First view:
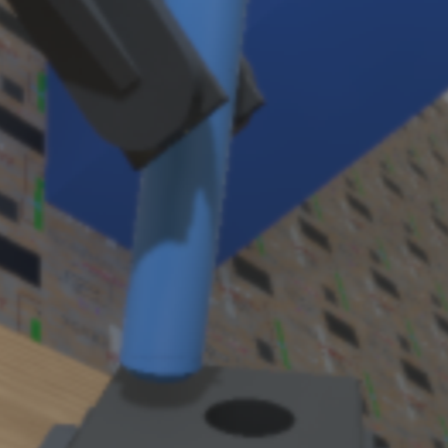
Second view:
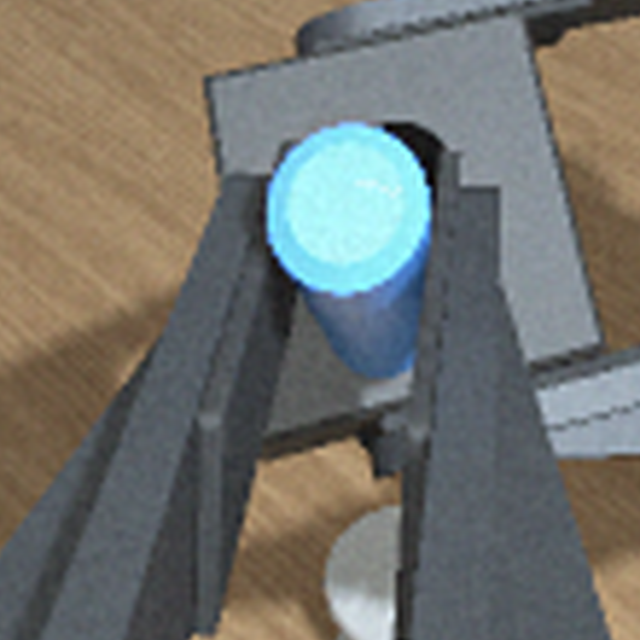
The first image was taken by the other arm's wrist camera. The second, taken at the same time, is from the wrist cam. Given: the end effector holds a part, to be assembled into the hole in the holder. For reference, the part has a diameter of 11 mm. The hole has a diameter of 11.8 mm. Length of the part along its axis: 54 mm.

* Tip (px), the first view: (159, 373)
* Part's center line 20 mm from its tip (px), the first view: (178, 224)
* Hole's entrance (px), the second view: (397, 180)
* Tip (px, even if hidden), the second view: (384, 317)
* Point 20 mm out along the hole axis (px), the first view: (262, 266)
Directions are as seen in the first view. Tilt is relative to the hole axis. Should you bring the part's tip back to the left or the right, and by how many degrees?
The right, 3°
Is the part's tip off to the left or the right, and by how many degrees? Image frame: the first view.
The left, 3°
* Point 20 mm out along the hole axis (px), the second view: (410, 136)
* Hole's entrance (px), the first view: (249, 417)
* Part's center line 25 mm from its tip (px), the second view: (370, 274)
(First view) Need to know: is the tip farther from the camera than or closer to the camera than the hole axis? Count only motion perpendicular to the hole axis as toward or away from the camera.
Farther
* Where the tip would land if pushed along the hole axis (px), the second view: (382, 321)
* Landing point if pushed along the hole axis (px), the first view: (158, 396)
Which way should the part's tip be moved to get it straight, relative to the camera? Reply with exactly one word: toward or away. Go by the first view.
away
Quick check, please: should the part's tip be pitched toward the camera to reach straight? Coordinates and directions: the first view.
No
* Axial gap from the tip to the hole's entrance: 3 mm
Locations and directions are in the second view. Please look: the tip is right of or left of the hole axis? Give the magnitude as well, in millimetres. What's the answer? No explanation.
1 mm left
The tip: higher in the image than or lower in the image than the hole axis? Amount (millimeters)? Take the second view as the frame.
13 mm lower
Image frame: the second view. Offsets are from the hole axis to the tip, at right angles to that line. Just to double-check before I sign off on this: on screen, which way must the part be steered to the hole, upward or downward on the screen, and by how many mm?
Upward, 13 mm
